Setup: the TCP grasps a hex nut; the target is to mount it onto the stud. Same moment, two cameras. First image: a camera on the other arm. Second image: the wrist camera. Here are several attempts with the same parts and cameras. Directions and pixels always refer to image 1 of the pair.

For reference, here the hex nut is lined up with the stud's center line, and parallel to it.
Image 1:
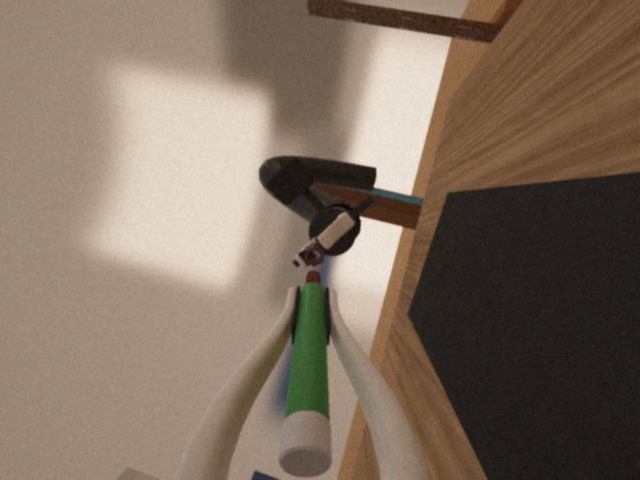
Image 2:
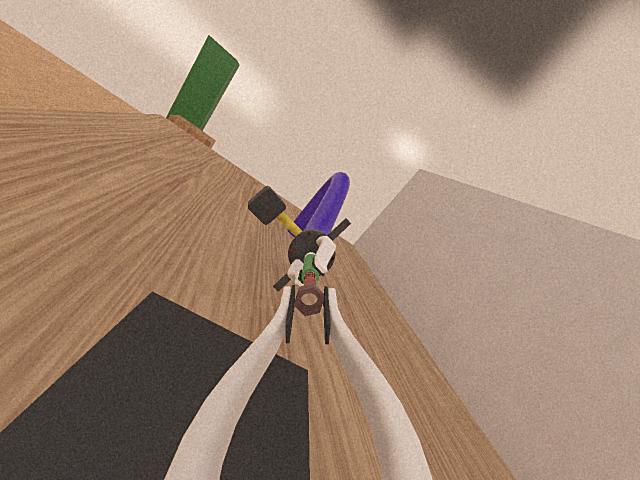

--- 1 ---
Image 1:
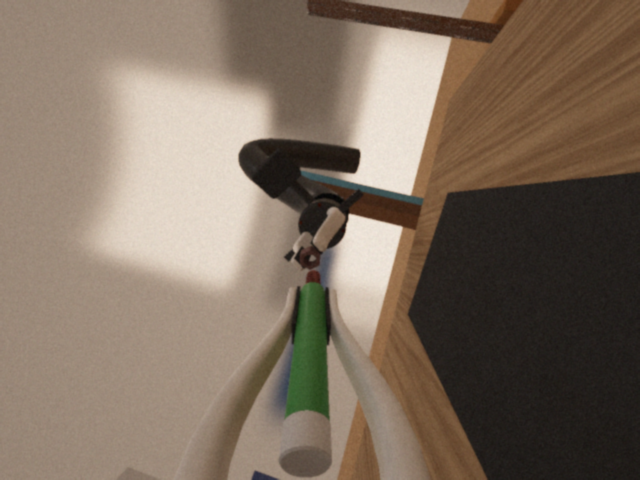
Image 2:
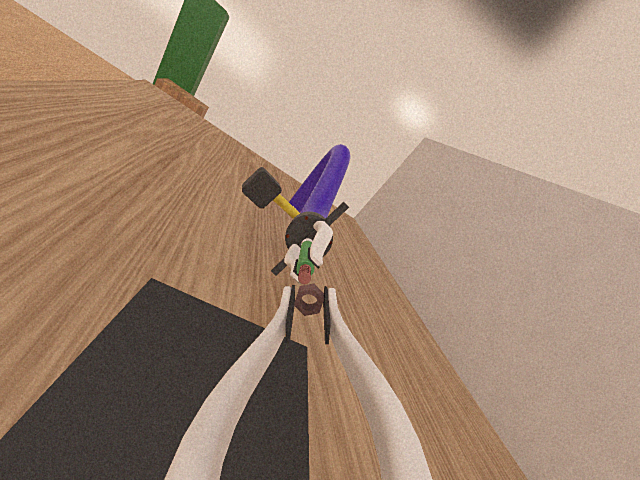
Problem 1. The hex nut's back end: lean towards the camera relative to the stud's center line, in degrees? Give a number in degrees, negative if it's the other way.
3

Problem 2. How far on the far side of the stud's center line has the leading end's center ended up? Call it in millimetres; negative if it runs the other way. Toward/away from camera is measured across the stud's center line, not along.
3.1
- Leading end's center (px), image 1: (309, 260)

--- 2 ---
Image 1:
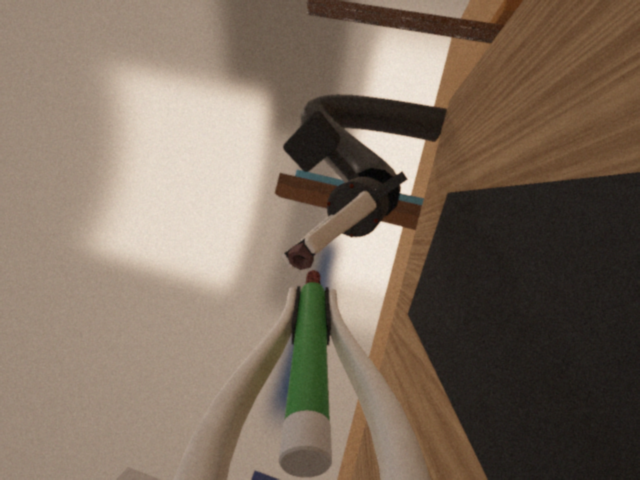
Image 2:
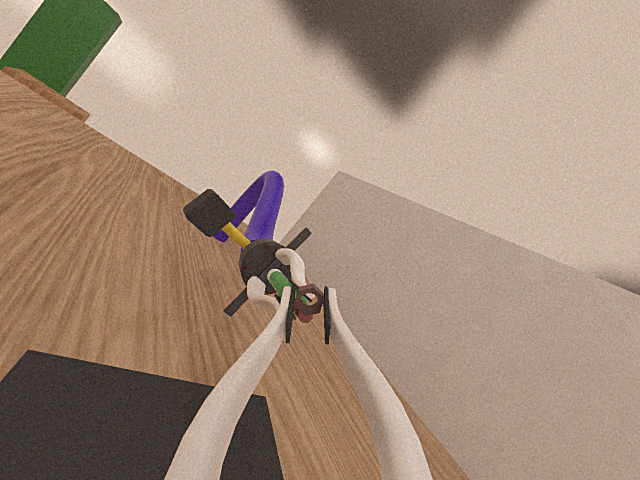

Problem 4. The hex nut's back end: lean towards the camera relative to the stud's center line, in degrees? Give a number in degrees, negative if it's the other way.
16

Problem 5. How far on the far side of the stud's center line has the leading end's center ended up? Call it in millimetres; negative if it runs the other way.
-8.9
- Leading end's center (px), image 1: (299, 260)

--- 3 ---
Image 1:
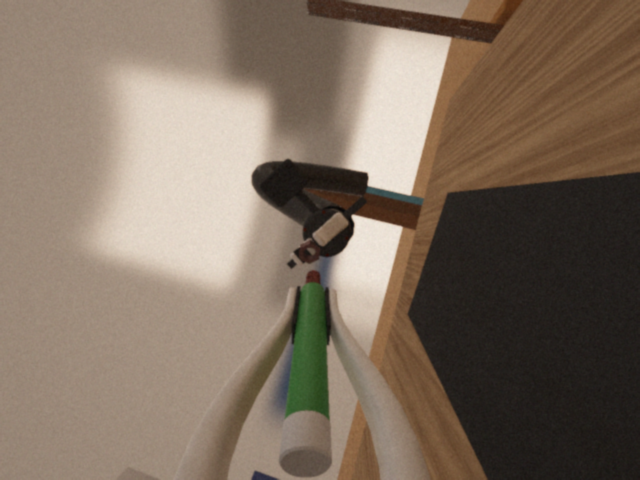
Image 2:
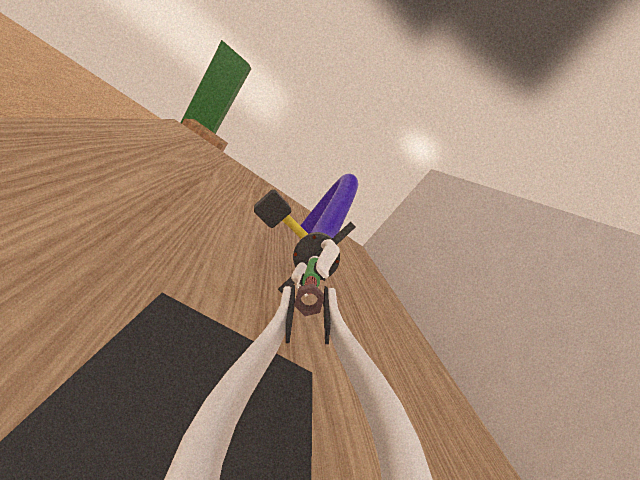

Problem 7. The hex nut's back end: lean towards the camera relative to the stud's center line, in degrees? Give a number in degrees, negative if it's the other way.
-2

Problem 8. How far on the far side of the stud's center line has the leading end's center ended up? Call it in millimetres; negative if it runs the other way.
-2.0
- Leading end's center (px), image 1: (309, 254)

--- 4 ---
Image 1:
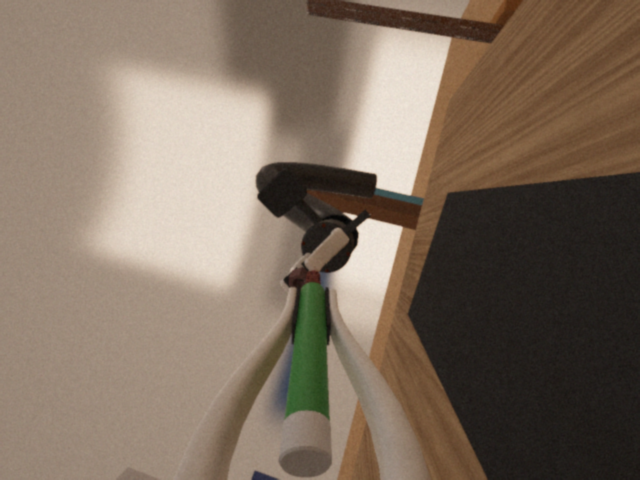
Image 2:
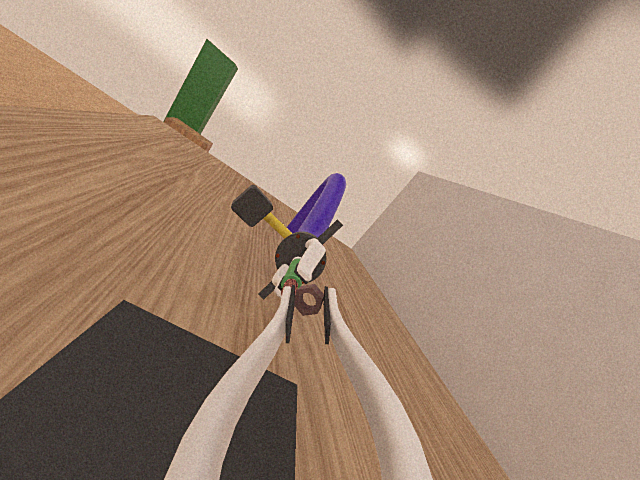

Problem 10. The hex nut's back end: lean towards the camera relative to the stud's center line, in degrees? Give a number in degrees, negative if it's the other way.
12

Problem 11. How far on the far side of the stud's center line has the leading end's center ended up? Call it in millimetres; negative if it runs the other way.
11.1
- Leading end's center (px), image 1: (299, 284)

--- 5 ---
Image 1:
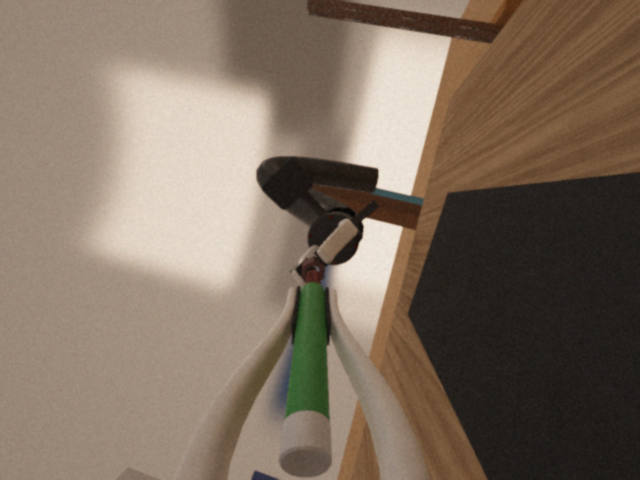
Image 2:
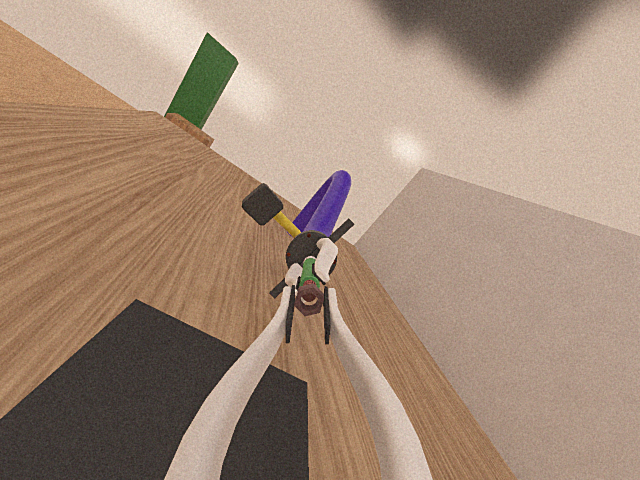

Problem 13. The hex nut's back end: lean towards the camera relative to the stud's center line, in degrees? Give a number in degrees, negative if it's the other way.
0

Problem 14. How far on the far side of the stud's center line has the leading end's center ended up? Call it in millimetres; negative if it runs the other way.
0.0
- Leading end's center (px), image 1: (313, 272)
